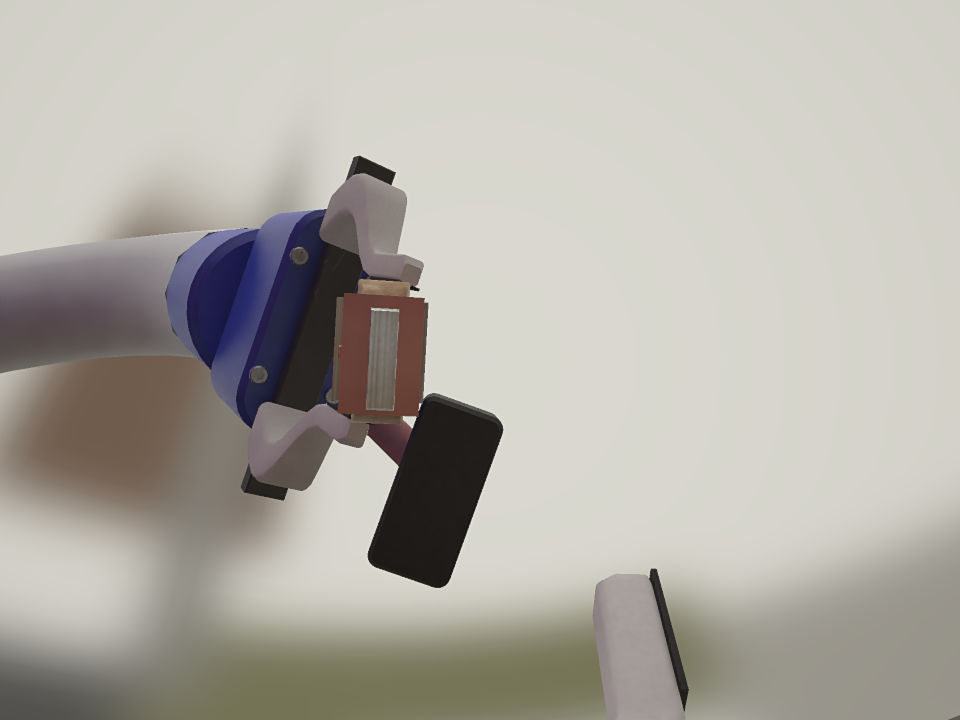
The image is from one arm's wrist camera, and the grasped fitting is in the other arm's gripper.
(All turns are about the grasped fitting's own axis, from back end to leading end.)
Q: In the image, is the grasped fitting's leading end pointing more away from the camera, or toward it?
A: Toward
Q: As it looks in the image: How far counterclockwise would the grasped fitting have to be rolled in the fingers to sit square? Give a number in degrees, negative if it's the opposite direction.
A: -16
